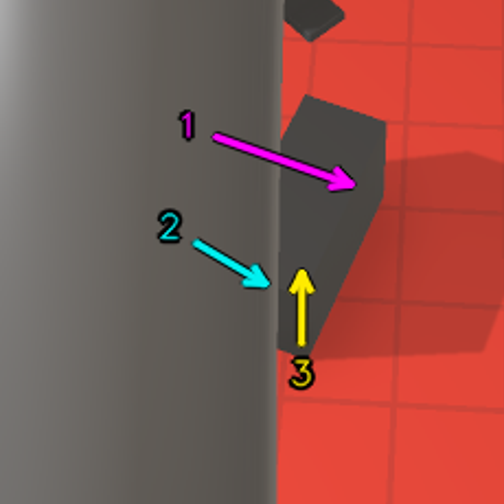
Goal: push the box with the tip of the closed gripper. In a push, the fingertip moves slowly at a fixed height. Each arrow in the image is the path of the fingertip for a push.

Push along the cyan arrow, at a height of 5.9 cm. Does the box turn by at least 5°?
Yes
